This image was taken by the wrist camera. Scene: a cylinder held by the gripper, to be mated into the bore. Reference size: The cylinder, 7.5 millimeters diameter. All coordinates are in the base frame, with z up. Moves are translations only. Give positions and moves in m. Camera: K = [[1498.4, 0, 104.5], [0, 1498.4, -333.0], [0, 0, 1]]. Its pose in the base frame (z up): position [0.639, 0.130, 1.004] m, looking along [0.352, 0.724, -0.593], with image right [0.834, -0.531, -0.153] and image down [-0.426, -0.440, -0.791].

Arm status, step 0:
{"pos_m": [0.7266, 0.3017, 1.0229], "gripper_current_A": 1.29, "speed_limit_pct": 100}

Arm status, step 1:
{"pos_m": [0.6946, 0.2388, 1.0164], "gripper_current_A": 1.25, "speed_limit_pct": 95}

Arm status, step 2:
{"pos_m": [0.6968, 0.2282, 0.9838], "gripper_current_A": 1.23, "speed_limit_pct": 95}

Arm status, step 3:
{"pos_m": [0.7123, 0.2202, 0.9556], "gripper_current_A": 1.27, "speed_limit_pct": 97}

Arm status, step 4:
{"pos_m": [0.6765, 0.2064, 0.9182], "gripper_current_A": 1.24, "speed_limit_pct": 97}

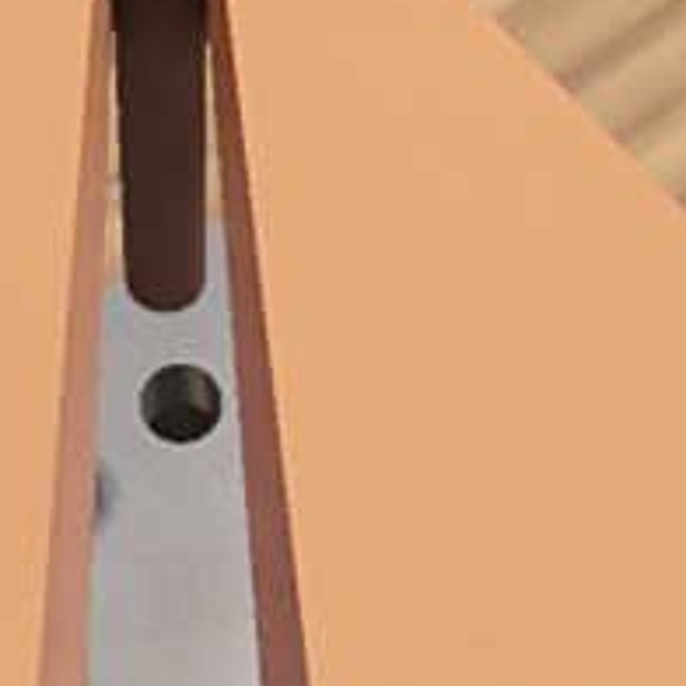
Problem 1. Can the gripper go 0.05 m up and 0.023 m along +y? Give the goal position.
[0.6765, 0.2294, 0.9682]
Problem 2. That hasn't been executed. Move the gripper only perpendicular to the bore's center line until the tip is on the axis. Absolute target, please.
[0.6787, 0.2094, 0.9180]
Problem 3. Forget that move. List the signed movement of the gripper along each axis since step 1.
[-0.0181, -0.0324, -0.0982]
